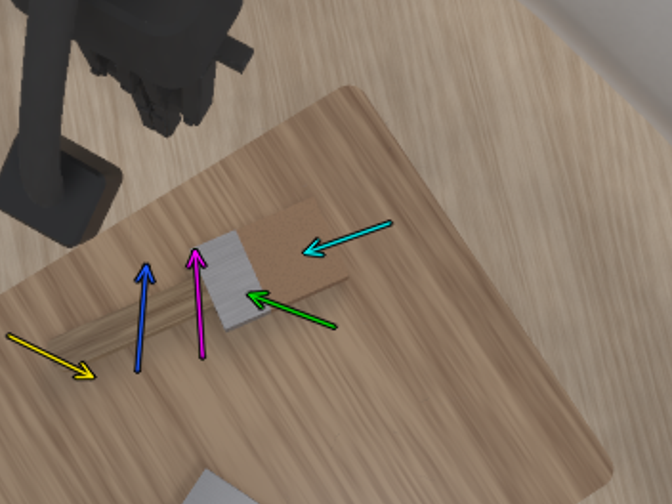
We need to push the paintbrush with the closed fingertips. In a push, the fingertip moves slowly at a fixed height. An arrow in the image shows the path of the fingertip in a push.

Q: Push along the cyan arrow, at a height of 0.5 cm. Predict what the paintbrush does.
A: It slides along with almost no turn.

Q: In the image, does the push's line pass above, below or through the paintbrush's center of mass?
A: Through it

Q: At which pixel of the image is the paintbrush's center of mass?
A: [217, 287]

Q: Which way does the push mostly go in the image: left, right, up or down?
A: left

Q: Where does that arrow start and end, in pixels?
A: From [389, 223] to [305, 252]
